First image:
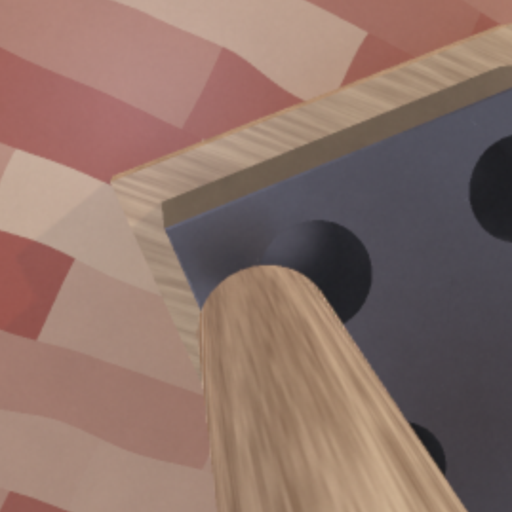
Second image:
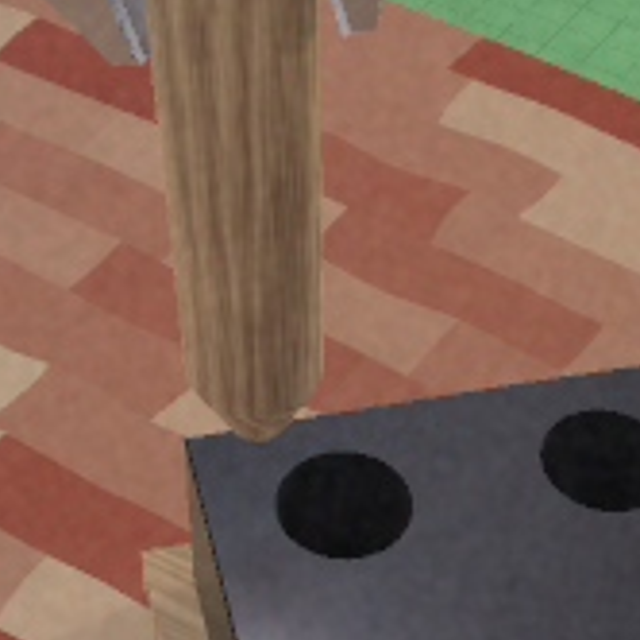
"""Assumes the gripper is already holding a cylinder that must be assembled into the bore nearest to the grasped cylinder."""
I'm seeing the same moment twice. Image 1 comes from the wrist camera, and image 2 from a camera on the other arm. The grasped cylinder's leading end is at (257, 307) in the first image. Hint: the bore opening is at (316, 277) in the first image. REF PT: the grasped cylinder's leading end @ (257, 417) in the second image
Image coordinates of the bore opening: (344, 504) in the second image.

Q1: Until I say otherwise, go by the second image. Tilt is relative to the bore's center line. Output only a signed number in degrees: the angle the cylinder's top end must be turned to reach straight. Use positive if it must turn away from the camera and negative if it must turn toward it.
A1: 2
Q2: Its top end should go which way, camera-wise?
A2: Away from the camera.
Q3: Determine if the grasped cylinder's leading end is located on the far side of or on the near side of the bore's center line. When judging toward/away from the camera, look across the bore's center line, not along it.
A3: Far side
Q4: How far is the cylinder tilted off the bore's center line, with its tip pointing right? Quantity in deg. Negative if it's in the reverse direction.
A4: 1
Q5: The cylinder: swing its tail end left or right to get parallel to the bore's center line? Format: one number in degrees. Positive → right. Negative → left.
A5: 1
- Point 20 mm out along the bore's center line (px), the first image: (337, 299)
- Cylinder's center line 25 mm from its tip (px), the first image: (274, 354)
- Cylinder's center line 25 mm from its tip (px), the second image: (251, 312)
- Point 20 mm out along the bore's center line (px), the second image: (347, 426)
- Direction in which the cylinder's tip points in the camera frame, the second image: [0.06, 0.51, 0.86]
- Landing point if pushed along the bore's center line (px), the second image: (259, 496)
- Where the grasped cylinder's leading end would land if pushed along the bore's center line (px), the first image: (244, 283)
